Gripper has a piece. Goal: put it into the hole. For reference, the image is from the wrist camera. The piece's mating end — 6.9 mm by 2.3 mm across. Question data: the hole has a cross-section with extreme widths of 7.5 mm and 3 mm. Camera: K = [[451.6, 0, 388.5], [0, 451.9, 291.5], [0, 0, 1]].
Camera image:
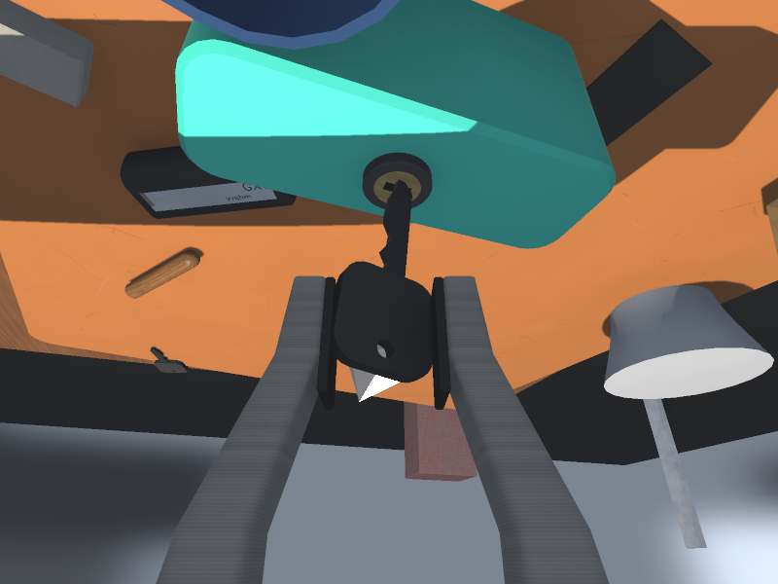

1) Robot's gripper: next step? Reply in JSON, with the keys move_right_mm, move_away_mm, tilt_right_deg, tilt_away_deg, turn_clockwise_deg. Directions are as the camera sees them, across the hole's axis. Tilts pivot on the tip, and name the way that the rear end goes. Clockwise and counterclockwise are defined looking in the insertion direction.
{"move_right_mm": -0.7, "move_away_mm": 2.3, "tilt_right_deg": 5, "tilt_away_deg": 1, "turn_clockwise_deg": -11}

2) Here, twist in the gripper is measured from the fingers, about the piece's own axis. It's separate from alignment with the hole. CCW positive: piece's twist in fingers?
-31°

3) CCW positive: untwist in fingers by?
+31°
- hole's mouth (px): (397, 188)
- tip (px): (400, 183)
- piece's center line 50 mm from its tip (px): (381, 355)
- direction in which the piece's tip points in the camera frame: [0.09, -0.85, 0.52]
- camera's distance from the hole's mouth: 12.6 cm
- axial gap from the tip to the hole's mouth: 0.3 mm
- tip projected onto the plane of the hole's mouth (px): (400, 182)
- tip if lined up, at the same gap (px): (397, 189)
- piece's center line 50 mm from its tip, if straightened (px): (402, 358)
